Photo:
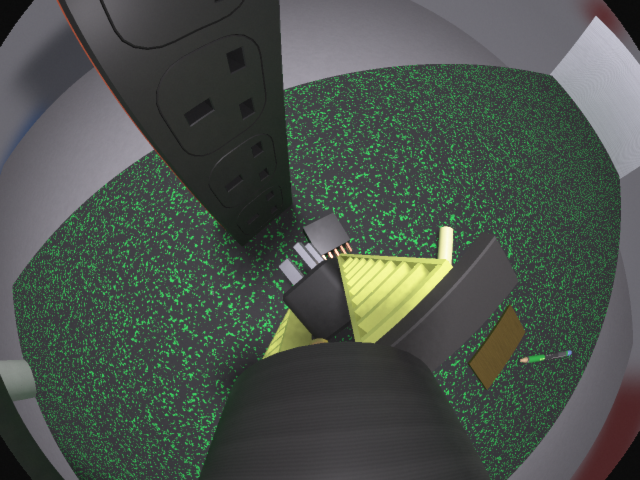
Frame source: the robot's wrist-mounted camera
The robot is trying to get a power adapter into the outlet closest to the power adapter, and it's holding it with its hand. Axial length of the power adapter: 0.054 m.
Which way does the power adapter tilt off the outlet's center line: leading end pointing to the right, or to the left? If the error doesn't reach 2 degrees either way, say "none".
Right

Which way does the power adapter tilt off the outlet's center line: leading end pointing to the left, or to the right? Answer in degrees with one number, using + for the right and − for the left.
4

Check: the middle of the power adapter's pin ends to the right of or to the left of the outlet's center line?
Left

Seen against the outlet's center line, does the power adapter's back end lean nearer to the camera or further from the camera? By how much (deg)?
0 degrees

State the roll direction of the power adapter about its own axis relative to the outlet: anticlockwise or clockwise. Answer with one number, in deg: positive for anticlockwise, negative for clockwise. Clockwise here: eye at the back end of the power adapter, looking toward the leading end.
23

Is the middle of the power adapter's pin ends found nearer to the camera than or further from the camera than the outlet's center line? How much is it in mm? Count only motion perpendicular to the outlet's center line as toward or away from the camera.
Nearer, 1 mm
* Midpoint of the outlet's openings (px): [261, 211]
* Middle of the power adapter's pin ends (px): [291, 254]
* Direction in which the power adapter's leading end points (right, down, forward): [-0.64, -0.75, 0.17]
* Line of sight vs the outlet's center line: 66 degrees
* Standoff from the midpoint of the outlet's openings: 36 mm
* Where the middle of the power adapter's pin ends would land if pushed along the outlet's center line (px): [256, 215]
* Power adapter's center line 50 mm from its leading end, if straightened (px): [347, 311]
